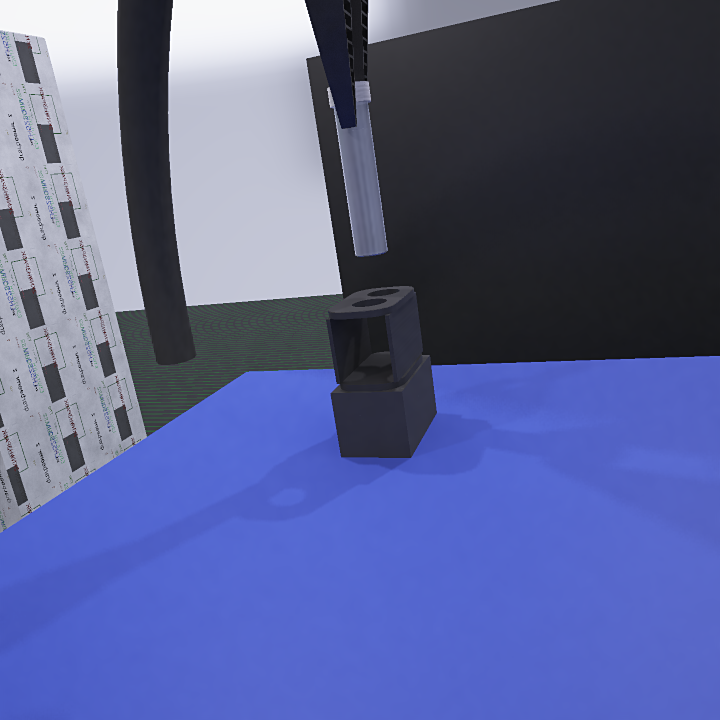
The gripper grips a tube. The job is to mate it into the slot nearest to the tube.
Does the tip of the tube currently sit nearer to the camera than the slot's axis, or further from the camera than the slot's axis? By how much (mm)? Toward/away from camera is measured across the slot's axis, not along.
Unclear from this view: probably between 14 mm nearer and 4 mm further. A closer look or another angle would help.

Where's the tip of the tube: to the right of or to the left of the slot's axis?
Left

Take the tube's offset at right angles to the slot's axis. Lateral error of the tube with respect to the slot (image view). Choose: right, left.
Left
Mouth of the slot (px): (383,292)
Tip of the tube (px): (371,254)
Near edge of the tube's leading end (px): (371,255)
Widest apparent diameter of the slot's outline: 33 px
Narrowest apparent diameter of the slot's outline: 6 px
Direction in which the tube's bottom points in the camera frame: [0.14, 0.95, 0.27]
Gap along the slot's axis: 31 mm
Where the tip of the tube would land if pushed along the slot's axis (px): (377,293)
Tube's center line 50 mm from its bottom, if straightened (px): (362,188)
